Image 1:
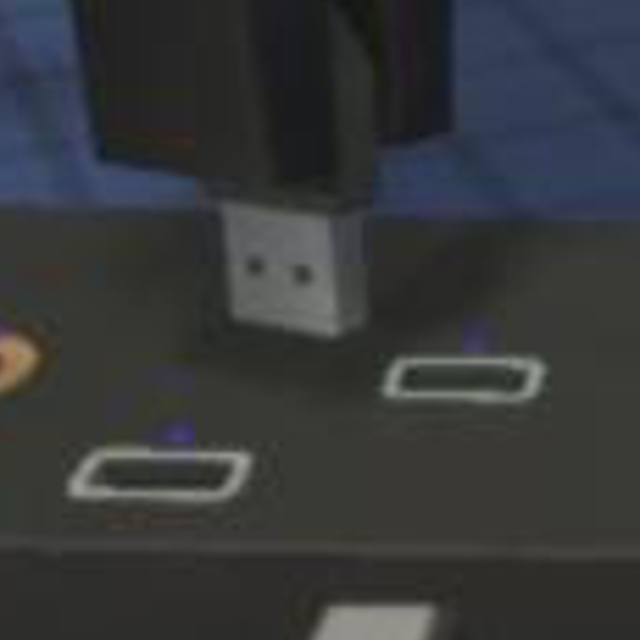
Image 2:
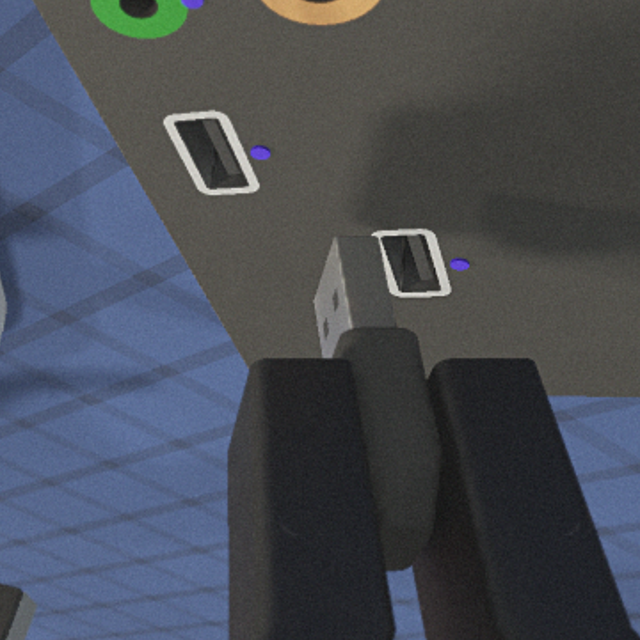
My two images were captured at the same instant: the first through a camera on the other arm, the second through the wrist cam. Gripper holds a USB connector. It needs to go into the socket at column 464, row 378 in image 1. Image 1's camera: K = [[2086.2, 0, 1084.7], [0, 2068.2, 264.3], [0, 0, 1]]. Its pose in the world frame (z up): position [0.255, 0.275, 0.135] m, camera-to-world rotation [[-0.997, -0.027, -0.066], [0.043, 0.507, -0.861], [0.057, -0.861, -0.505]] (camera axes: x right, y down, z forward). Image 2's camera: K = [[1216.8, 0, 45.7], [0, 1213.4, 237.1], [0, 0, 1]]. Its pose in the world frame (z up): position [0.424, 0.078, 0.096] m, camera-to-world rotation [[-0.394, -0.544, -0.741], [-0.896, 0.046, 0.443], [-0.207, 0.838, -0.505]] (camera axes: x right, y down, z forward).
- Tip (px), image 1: [300, 322]
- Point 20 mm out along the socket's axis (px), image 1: [443, 200]
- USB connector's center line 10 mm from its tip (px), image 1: [292, 220]
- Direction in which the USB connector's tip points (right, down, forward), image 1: [-0.04, 0.95, 0.30]
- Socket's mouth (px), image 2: [411, 264]
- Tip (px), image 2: [344, 268]
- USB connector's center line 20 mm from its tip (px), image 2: [375, 441]
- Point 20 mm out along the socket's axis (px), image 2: [401, 423]
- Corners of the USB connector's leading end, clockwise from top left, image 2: [334, 234], [379, 234], [354, 300], [313, 300]
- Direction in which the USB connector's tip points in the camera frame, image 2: [0.00, -0.80, 0.59]
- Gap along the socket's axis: 8.7 mm
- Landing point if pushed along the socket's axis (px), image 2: [351, 200]
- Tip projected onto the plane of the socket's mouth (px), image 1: [312, 398]

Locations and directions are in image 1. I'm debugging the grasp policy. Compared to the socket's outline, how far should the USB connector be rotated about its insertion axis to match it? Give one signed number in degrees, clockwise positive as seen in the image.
-23°

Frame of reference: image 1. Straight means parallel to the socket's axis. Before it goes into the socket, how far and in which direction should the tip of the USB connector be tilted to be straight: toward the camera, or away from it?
13° away from the camera

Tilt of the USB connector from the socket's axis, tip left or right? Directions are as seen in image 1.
Left

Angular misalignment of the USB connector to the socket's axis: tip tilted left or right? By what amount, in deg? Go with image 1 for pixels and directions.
4° left
